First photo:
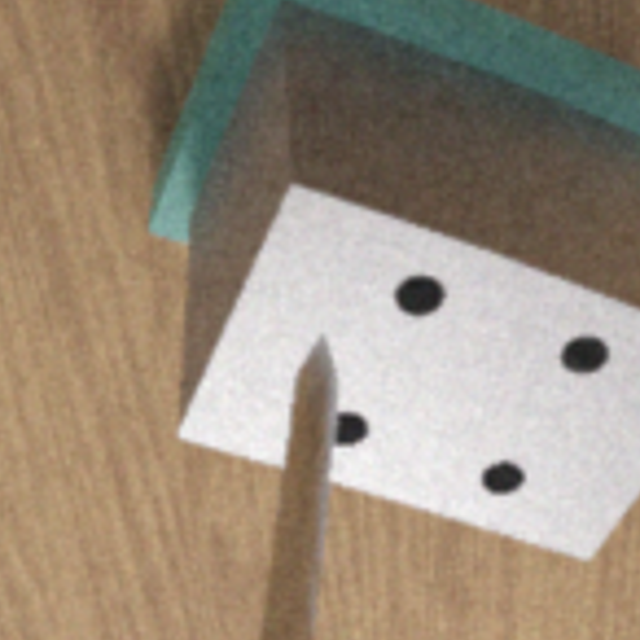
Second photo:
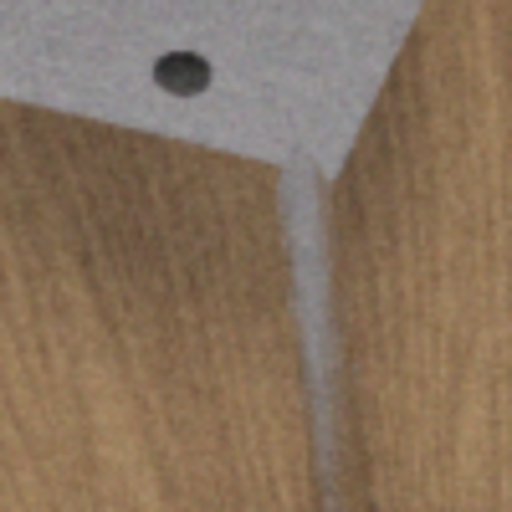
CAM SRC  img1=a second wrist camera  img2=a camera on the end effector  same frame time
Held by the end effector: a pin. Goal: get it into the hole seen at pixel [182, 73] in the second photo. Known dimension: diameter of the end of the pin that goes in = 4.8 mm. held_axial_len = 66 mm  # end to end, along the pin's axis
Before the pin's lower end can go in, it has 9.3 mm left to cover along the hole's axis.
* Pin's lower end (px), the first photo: (322, 335)
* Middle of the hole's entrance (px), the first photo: (419, 296)
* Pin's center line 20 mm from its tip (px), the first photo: (306, 474)
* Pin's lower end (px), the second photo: (297, 142)
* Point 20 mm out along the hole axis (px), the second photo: (166, 214)
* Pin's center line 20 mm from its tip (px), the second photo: (315, 277)
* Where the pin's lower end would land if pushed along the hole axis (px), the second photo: (299, 80)
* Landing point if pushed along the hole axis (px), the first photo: (319, 286)

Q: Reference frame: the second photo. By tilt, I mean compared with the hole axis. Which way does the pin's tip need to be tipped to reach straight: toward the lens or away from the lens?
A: Toward the lens, by 7°.

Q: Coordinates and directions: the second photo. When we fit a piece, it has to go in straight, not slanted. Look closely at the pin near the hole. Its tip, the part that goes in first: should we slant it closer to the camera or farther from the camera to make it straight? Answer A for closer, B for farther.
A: A

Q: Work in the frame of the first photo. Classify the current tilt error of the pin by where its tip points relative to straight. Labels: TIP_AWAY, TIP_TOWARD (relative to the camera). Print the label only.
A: TIP_TOWARD

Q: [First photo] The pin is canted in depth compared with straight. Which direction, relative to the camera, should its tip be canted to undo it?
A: Away from the camera
